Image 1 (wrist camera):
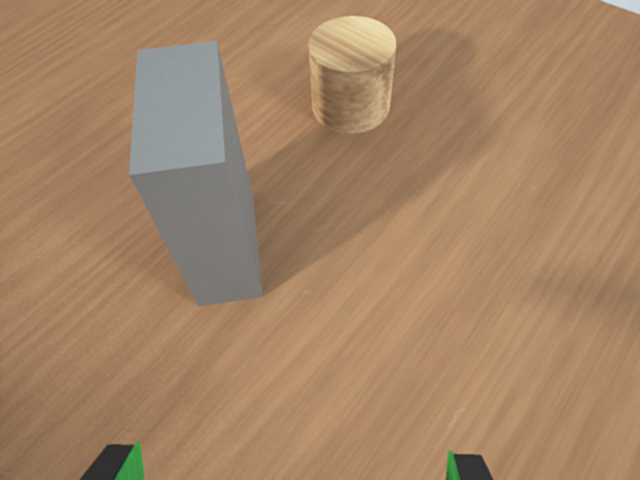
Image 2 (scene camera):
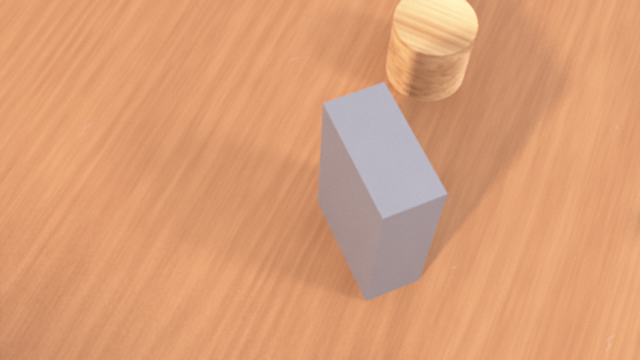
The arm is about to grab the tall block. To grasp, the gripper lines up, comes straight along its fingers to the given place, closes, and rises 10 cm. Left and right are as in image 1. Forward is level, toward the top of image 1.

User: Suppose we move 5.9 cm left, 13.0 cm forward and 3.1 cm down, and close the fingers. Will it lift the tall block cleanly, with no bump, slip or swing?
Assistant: No.

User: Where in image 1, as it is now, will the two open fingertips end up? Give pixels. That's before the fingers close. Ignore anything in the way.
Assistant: (78, 121) and (233, 121)

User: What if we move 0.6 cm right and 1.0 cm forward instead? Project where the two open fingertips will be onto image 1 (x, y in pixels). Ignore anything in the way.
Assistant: (180, 408) and (470, 415)

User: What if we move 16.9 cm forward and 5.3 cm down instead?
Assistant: (246, 90) and (378, 90)
